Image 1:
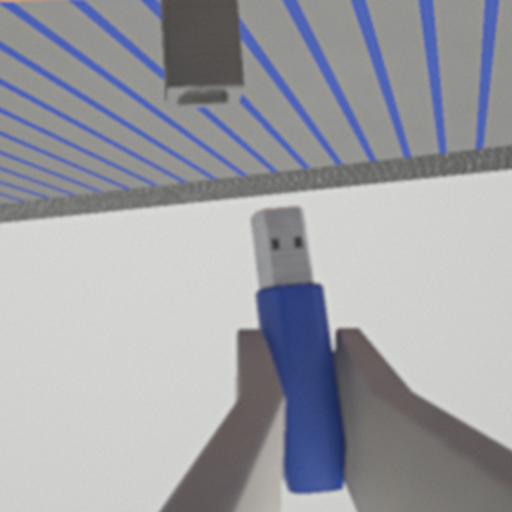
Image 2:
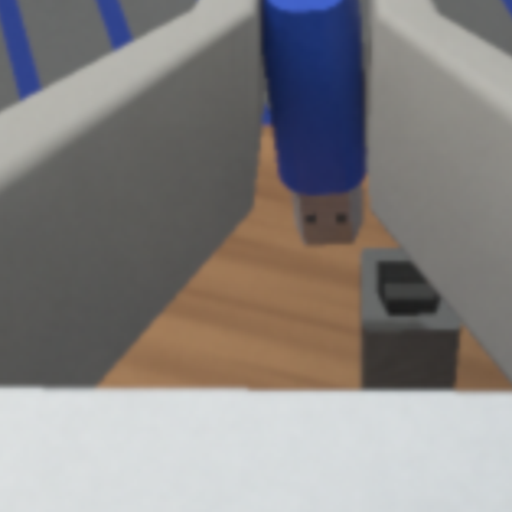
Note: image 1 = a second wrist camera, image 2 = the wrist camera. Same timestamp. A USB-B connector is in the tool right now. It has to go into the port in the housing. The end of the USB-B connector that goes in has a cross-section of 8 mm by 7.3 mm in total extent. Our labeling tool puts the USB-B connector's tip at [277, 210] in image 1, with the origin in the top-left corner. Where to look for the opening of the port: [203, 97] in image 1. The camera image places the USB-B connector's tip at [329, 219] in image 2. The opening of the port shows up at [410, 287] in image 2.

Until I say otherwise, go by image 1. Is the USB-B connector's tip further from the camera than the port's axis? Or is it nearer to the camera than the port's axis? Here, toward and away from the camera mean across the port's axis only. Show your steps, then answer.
Image 1: tip at [277, 210], port at [203, 97]
Image 2: tip at [329, 219], port at [410, 287]
Let g be the gap along the axis, d the offset away from image 1's camera, and s the offset to the right in image 1
s ≈ 10.6 mm
In image 1 it looks 18.7 mm out along the axis: 0.96 g + 0.29 d - 0.01 s = 18.7
In image 2 it looks 7.0 mm out along the axis: 0.52 g + 0.83 d - 0.19 s = 7.0
Solving: g = 20.1 mm, d = -1.7 mm
=> nearer
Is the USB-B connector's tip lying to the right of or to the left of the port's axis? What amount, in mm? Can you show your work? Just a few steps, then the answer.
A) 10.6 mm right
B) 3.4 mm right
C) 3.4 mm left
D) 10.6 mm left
Tip at [277, 210], port at [203, 97]
Gap along the axis ≈ 20.1 mm
Pushed straight in, it lands at [267, 89]
Its miss has a component of 64.2 px to the right
Scale that way ≈ 6.06 px/mm
Offset = 64.2 / 6.06 = 10.6 mm
=> A
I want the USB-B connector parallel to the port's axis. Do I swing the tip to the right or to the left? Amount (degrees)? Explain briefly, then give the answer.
Tip at [277, 210]
30 mm back along its center line: [304, 409]
If it were straight, that would be at [295, 409]
The difference has a component of 9.3 px to the right
At about 6.81 px/mm, that's 9.3 / 6.81 = 1.4 mm
Its rear end leans asin(1.4 / 30) = 3° that way, so its tip points to the left
=> 3° right
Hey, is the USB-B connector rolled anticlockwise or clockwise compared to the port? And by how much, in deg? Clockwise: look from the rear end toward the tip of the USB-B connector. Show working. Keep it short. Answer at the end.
Across its tip, its midline runs from [252, 212] to [302, 208]
Matched to the port, that would run from [252, 212] to [303, 208]
So it's rolled about 1° clockwise
=> 1° clockwise
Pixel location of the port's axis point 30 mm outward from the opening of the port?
[215, 277]
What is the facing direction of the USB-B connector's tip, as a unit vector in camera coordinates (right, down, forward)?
[-0.09, -0.96, 0.26]
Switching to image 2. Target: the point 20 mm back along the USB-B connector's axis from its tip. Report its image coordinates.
[319, 114]
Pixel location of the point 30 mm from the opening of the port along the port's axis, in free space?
[417, 145]
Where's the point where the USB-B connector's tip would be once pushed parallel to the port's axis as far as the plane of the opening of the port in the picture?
[331, 310]
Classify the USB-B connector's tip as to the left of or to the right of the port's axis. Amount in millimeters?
10.1 mm left
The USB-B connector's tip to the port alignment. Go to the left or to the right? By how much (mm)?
10.1 mm right
